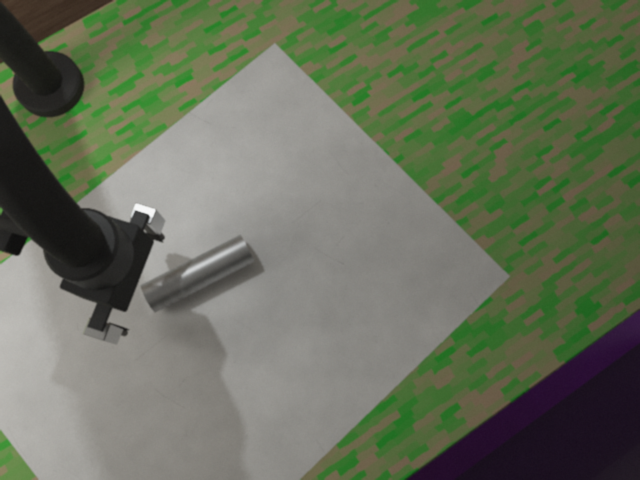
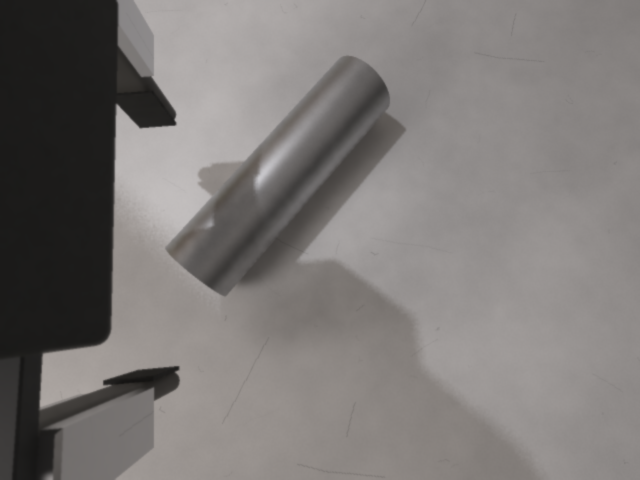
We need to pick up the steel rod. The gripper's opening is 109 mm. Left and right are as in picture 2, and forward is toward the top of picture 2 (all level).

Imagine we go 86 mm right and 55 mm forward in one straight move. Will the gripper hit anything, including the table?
No
